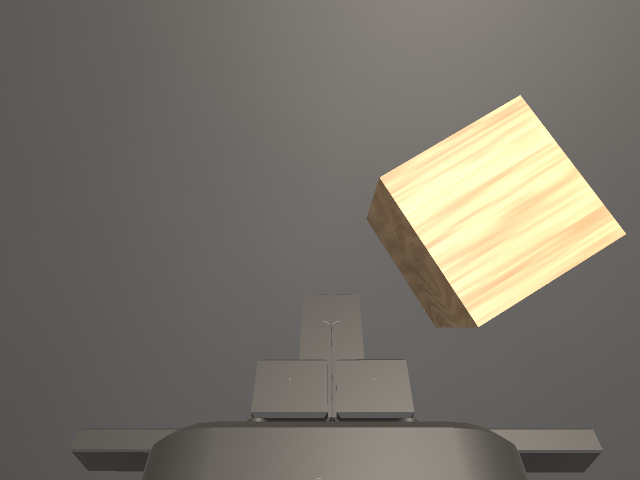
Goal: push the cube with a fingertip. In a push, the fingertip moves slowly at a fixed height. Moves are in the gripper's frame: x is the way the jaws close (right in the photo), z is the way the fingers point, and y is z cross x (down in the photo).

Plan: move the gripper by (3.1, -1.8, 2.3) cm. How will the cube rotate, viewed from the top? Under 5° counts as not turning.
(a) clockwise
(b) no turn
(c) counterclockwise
a
